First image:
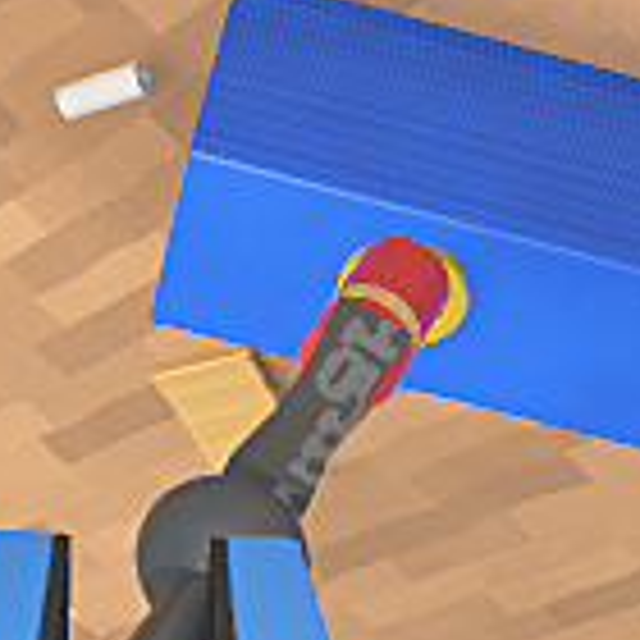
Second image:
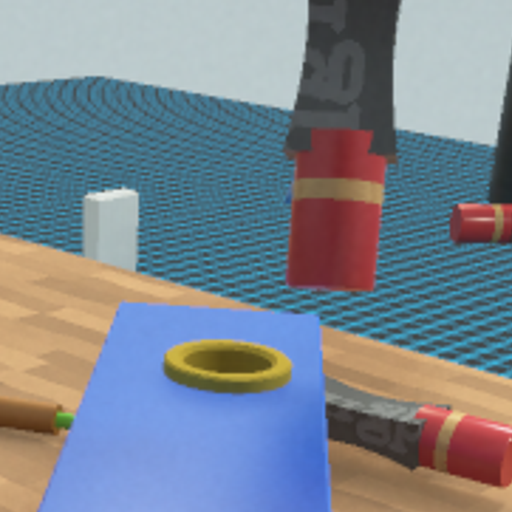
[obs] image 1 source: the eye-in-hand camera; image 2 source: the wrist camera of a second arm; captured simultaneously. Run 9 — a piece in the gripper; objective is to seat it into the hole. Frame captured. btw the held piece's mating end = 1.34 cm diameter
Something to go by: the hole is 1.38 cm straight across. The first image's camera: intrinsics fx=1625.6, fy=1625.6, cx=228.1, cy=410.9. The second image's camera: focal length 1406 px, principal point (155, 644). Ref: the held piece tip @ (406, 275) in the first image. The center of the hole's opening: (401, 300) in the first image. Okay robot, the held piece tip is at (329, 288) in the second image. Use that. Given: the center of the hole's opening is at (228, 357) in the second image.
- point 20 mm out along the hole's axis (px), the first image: (390, 393)
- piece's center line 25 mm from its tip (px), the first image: (337, 382)
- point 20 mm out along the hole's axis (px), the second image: (237, 225)
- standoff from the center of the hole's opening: 11.0 mm
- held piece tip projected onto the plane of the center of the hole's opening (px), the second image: (321, 359)
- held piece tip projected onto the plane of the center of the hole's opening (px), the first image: (412, 224)
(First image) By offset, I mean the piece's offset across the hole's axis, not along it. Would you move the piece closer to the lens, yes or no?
No
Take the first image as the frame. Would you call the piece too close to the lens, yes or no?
Yes
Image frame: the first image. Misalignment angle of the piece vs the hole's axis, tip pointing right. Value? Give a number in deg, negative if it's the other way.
17
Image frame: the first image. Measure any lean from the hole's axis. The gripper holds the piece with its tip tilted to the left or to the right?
The tip is tilted to the right.
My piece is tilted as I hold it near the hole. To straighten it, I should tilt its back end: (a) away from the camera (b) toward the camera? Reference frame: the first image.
a
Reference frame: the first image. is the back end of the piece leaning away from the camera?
no
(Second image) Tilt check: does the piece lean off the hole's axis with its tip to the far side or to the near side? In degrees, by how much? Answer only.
near side, 17 degrees
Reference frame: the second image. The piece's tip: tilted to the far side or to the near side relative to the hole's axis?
near side
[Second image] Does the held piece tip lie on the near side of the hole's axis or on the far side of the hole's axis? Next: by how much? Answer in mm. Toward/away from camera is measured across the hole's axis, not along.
far side, 2.8 mm
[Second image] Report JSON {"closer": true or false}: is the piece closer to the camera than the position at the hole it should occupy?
{"closer": false}
